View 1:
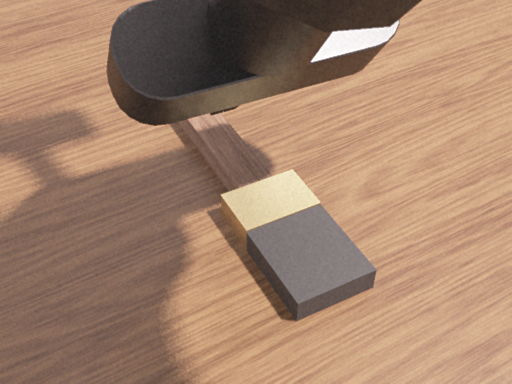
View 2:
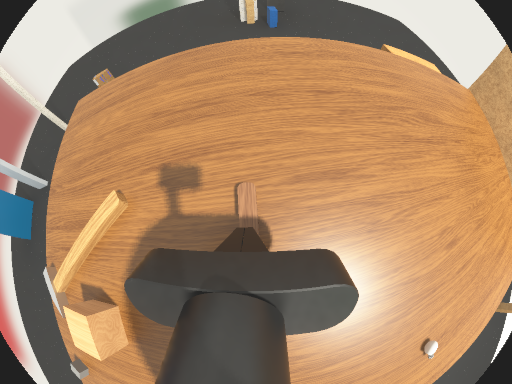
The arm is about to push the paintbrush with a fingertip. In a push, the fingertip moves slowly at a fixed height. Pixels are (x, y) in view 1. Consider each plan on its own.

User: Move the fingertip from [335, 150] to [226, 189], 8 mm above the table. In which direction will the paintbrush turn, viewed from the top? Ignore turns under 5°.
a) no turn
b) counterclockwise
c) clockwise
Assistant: b

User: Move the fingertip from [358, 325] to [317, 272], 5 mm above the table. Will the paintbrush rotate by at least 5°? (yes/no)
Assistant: no

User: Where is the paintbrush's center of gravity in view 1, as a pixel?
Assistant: [261, 198]

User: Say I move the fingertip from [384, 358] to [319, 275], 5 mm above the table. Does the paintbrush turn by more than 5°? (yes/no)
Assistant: no

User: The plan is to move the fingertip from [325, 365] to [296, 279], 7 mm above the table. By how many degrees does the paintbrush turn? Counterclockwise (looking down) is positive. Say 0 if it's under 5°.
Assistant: 0

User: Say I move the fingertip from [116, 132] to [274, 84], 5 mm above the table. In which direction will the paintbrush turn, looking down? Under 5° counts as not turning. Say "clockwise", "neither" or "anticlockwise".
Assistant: clockwise
